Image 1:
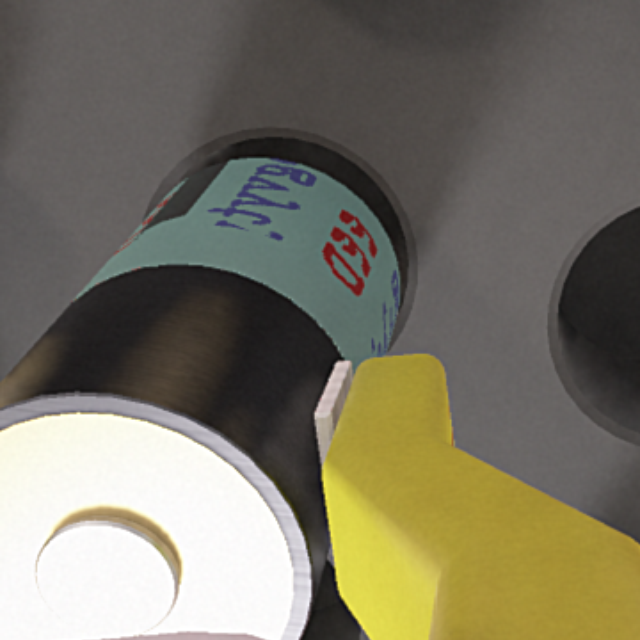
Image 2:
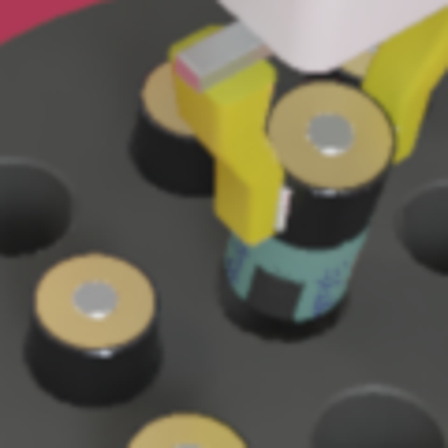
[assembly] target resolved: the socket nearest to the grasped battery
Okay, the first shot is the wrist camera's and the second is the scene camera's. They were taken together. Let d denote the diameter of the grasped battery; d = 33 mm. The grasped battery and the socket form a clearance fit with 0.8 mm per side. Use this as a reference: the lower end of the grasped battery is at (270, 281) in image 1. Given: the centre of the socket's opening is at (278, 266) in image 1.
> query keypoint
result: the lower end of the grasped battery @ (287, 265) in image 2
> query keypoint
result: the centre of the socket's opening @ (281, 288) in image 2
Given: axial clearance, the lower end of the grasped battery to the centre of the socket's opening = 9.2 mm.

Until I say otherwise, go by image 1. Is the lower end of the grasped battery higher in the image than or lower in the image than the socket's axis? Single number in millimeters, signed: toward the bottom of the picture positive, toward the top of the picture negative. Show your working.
Tip at (270, 281), socket at (278, 266)
Gap along the axis ≈ 9.2 mm
Pushed straight in, it lands at (283, 266)
Its miss has a component of 0.5 px toward the top of the picture
Scale that way ≈ 7.29 px/mm
Offset = 0.5 / 7.29 = 0.1 mm
=> -0.1

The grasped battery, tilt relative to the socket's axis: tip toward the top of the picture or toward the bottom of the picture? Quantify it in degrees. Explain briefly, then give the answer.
Tip at (270, 281)
50 mm back along its center line: (151, 498)
If it were straight, that would be at (161, 410)
The difference has a component of 91.9 px toward the bottom of the picture
At about 10.63 px/mm, that's 91.9 / 10.63 = 8.6 mm
Its back end leans asin(8.6 / 50) = 10° that way, so its tip points toward the top of the picture
=> Up, 10°

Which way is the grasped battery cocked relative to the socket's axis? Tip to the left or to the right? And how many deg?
Right, 2°
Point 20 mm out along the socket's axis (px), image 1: (247, 302)
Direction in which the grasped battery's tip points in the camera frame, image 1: [-0.01, -0.39, 0.92]
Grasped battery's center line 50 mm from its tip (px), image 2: (321, 160)
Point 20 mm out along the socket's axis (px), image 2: (289, 239)
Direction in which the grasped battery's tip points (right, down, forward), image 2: [-0.08, 0.43, 0.90]
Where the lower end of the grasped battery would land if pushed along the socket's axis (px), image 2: (283, 287)

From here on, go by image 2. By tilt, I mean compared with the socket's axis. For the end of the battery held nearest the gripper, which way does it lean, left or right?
right

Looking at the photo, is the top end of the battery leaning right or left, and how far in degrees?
Right, 5°
